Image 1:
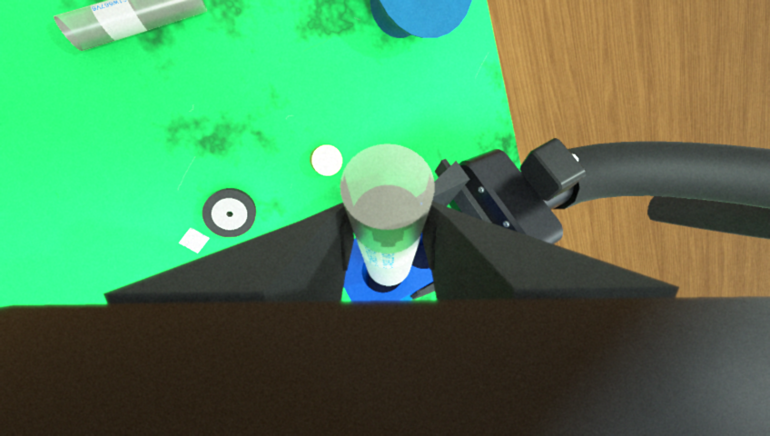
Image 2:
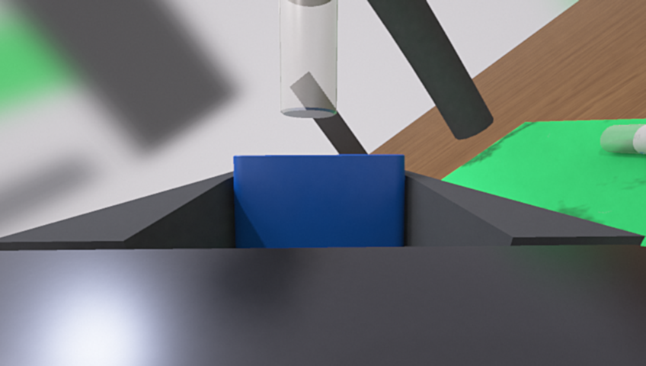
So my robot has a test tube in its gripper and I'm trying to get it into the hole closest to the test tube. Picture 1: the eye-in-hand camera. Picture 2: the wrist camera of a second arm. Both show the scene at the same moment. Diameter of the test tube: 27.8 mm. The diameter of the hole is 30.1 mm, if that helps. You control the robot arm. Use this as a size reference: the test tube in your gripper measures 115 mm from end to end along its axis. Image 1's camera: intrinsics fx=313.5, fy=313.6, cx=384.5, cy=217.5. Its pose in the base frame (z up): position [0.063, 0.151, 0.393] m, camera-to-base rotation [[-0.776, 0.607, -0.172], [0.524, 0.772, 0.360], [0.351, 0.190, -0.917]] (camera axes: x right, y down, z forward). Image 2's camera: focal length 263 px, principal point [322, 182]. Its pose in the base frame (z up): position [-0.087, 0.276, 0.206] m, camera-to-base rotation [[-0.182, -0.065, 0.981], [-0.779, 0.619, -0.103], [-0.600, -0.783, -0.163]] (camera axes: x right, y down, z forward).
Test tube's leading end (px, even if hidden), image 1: [388, 263]
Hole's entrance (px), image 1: [383, 271]
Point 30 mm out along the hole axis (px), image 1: [381, 263]
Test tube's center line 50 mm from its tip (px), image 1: [388, 243]
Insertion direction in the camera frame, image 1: [0.04, 0.32, 0.95]
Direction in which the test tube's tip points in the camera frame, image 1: [0.01, 0.34, 0.94]
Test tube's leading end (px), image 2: [308, 114]
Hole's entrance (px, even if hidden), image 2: [311, 159]
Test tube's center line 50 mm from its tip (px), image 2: [308, 7]
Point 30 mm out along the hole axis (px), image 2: [311, 99]
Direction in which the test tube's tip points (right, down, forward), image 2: [0.00, 1.00, 0.10]
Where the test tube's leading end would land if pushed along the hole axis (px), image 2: [309, 158]
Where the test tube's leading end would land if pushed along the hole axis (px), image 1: [389, 269]
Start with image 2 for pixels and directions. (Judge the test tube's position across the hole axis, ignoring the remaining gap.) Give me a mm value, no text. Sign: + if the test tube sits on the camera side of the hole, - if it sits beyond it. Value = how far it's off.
4.4
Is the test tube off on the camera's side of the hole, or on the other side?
the camera's side
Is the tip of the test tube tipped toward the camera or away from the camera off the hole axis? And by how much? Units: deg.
Away, 2 degrees
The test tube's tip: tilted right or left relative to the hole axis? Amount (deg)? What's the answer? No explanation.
Left, 1 degree
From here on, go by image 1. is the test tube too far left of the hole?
no
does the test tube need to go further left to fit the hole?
yes
